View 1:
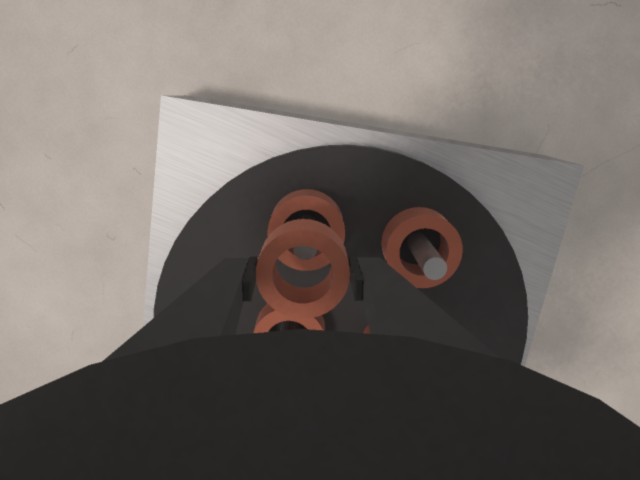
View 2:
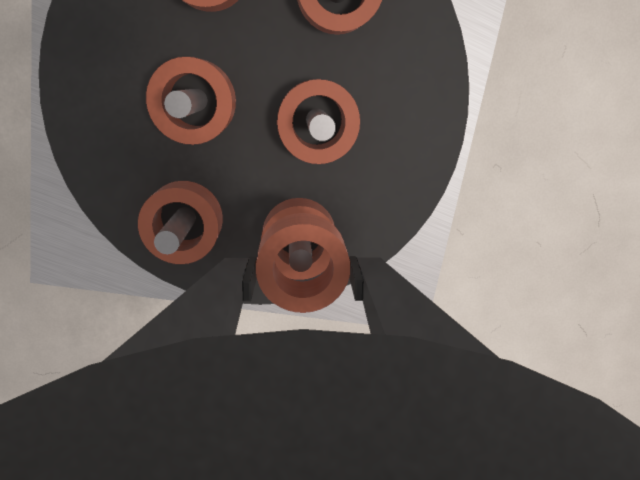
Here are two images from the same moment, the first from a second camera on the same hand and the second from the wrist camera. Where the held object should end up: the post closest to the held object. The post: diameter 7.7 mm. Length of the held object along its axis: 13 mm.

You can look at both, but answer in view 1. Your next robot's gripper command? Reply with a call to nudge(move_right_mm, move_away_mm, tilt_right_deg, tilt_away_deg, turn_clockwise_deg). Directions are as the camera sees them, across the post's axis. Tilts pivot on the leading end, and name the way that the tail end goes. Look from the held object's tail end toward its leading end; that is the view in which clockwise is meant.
nudge(0.2, -3.2, 0, 0, 0)
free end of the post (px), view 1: (305, 248)
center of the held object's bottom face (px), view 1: (303, 261)
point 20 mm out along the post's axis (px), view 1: (303, 268)
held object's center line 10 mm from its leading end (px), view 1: (303, 271)
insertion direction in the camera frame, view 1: [-0.01, -0.27, 0.96]
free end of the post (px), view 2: (300, 260)
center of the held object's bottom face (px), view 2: (302, 255)
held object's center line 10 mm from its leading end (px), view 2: (303, 265)
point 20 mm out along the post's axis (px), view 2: (302, 284)
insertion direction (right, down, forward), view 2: [-0.06, -0.30, 0.95]
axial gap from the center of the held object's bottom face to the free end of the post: 3.4 mm
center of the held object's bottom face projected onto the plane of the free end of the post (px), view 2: (302, 251)
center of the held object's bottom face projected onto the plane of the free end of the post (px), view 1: (304, 258)
